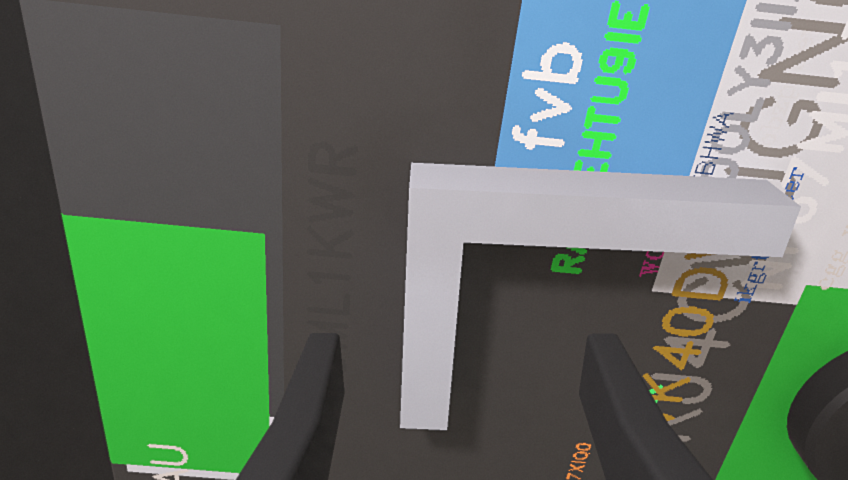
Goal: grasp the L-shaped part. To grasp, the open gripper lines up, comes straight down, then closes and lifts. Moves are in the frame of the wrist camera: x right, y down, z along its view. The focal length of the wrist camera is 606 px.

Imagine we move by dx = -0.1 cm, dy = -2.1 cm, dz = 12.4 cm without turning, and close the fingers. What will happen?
It's held firmly, and lifts cleanly.

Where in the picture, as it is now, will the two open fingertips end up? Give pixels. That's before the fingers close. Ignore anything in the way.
[379, 252] and [499, 252]

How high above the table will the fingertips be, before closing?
1.6 cm
